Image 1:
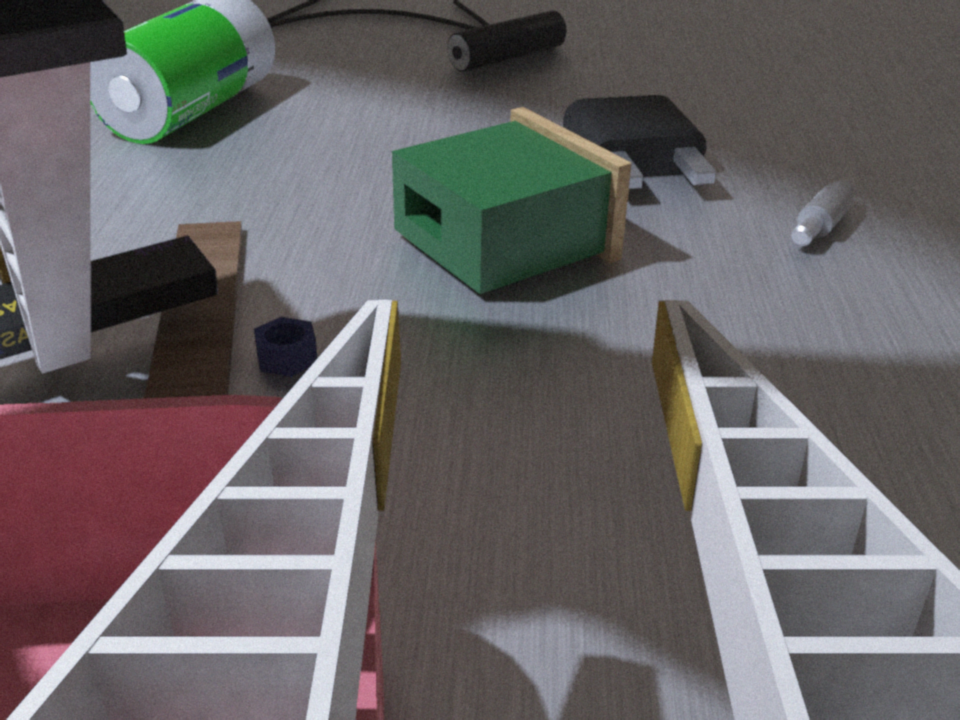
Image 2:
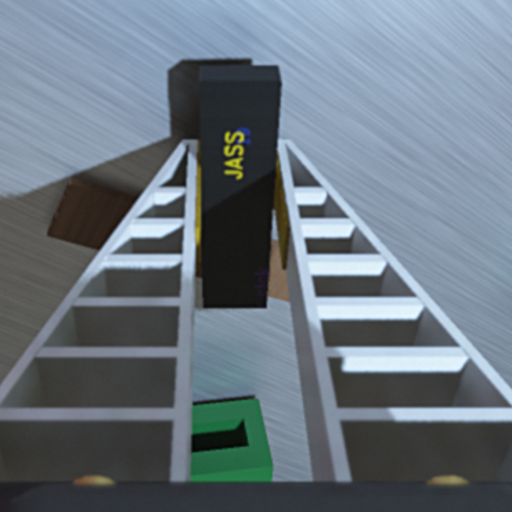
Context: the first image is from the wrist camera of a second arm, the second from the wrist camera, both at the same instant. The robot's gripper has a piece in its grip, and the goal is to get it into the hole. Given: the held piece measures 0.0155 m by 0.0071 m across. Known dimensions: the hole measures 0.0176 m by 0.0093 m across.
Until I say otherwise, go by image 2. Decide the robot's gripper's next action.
Twist the piece 7° anticlockwise, as seen from its back end. Move the piece 3.9 mm to the left. Then slide it straight in.
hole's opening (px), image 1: (422, 212)
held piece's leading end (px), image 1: (203, 264)
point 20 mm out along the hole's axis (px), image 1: (353, 232)
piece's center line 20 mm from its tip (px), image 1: (118, 288)
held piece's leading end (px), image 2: (234, 298)
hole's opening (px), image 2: (217, 435)
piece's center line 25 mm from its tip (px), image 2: (236, 218)
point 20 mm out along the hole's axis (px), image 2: (217, 393)
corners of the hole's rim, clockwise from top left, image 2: (185, 424), (243, 418), (249, 446), (188, 453)
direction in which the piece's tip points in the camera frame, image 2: [0.00, 0.82, 0.57]
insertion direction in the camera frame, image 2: [0.00, 0.82, 0.57]
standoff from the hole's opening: 57.0 mm
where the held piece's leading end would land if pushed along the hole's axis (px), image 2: (230, 434)
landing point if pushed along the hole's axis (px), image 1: (414, 205)
